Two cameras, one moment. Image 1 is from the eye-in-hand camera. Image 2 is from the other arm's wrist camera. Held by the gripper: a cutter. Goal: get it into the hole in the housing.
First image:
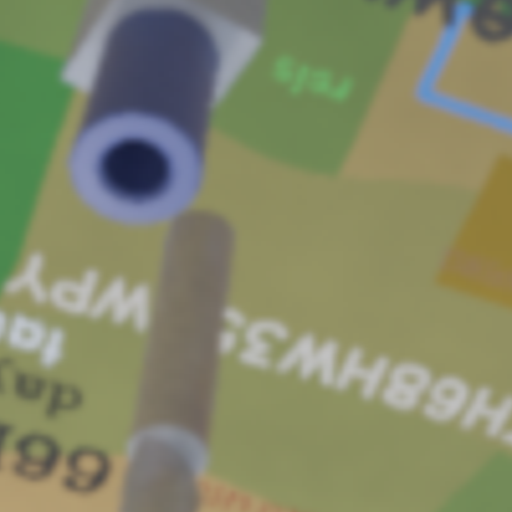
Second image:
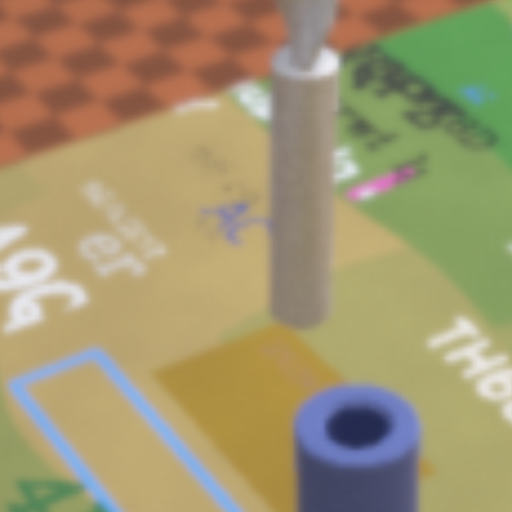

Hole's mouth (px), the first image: (135, 170)
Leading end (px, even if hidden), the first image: (201, 233)
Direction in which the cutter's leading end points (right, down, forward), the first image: [0.04, -0.76, 0.64]
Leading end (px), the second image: (300, 314)
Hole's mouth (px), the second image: (356, 423)
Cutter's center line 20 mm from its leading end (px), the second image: (302, 181)
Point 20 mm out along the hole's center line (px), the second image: (355, 299)
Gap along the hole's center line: 13.2 mm
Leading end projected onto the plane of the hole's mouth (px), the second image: (302, 393)
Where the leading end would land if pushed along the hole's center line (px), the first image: (210, 173)
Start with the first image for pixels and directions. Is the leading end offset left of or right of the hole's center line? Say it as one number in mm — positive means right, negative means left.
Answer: 9.1
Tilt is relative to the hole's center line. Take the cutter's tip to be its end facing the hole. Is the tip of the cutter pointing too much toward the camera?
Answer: Yes
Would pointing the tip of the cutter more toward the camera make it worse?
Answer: Yes
